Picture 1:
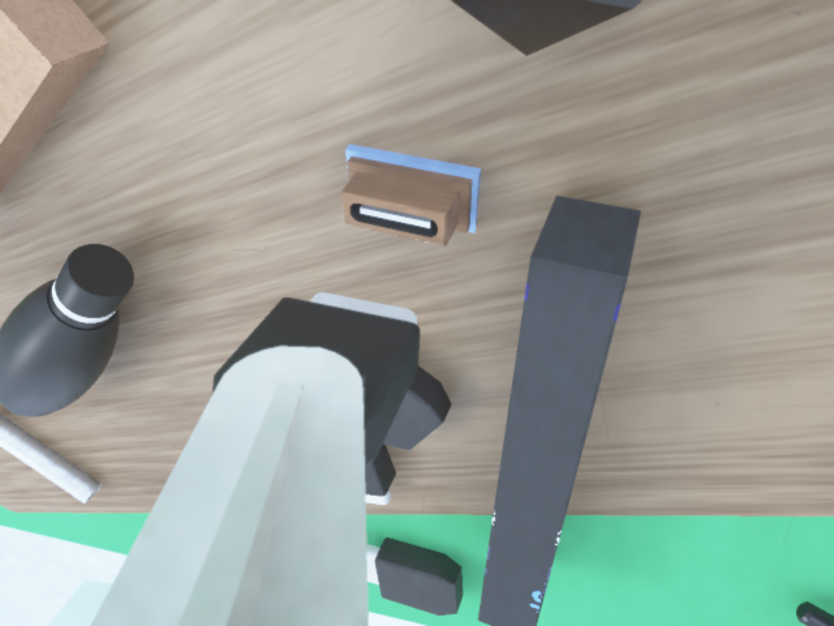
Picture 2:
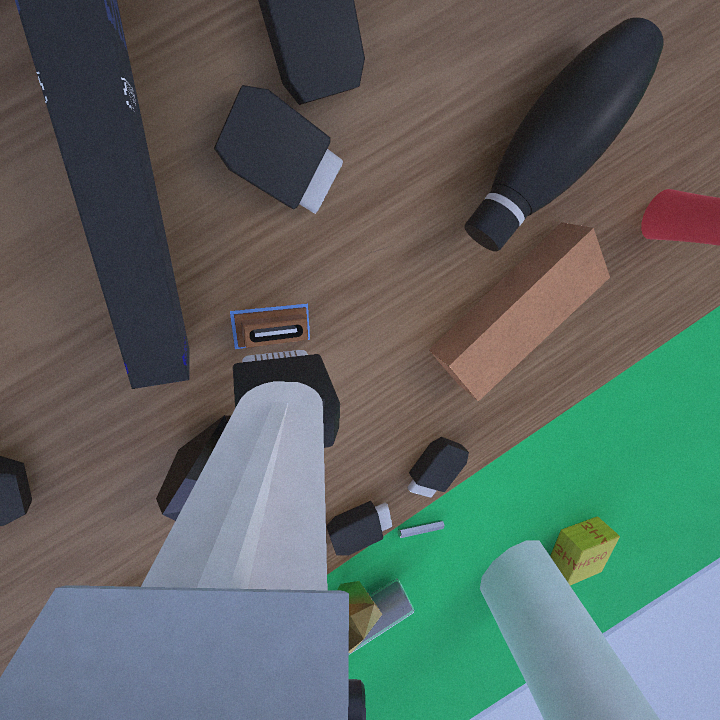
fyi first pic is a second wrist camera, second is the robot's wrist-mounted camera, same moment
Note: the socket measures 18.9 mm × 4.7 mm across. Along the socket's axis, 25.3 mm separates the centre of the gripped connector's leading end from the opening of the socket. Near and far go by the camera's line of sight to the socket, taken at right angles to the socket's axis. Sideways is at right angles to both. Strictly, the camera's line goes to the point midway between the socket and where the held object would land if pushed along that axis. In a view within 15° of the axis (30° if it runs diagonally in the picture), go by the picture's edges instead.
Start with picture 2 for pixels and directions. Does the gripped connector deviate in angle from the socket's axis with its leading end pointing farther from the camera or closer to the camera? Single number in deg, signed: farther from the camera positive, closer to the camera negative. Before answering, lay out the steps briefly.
Leading end at (275, 358)
10 mm back along its center line: (280, 378)
If it were straight, that would be at (282, 370)
The difference has a component of 5.8 px farther from the camera
At about 3.4 px/mm, that's 5.8 / 3.4 = 1.7 mm
Its tail end leans asin(1.7 / 10) = 10° that way, so its leading end points closer to the camera
Final answer: -10
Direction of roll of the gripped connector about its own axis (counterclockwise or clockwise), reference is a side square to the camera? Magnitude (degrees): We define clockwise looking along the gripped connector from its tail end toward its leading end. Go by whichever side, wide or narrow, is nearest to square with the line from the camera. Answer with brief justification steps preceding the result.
Across its leading end, its midline runs from (242, 362) to (307, 355)
Square to the camera, that would run from (243, 365) to (306, 351)
So it's rolled about 7° clockwise
Final answer: 7 deg clockwise
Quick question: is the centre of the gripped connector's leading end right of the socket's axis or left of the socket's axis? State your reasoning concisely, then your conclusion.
Leading end at (275, 358), socket at (276, 333)
Gap along the axis ≈ 25.3 mm
Pushed straight in, it lands at (262, 335)
Its miss has a component of 13.0 px left
Scale that way ≈ 2.89 px/mm
Offset = 13.0 / 2.89 = 4.5 mm
Final answer: left
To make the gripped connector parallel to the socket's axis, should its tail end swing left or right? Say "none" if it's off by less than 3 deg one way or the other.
right
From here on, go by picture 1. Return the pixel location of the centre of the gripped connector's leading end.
(365, 310)
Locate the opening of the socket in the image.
(393, 220)
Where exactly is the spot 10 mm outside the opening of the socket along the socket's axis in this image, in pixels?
(373, 250)
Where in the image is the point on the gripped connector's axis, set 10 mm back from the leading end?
(343, 342)
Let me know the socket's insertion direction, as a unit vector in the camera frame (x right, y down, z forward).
[0.35, -0.67, 0.66]
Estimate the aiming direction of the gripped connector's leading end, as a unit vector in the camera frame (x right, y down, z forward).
[0.28, -0.51, 0.81]
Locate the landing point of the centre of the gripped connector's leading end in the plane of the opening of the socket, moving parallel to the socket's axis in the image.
(416, 224)
